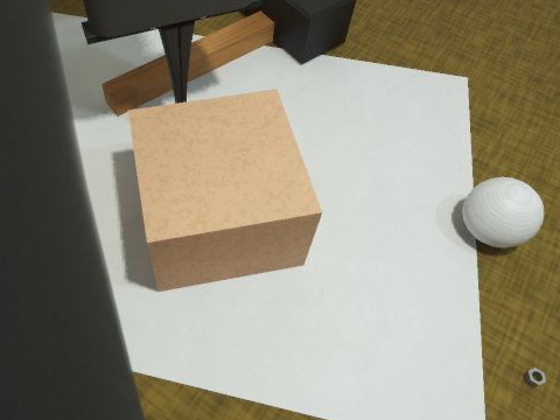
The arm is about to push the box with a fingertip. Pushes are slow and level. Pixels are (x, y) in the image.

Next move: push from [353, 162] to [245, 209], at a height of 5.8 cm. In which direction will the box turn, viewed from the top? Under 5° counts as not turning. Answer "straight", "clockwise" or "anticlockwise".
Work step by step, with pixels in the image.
In the image, it goes mostly left.
The center of mass is at [217, 189]. Projected to the push's height, it's at [218, 172].
The push's line passes below the center of mass.
Pushing left, below the center of mass, turns it clockwise.
Answer: clockwise
